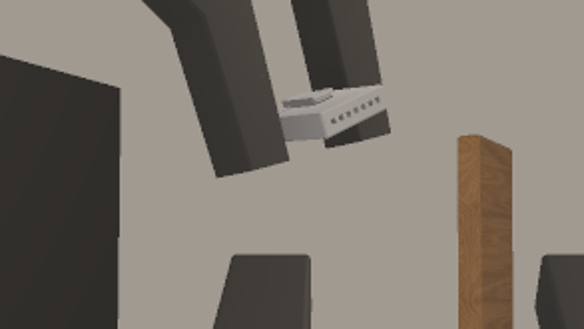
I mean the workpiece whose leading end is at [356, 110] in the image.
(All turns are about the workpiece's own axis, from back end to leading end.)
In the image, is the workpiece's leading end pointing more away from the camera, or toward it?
Toward

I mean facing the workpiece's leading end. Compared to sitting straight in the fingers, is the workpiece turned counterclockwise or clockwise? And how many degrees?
Counterclockwise, 9°
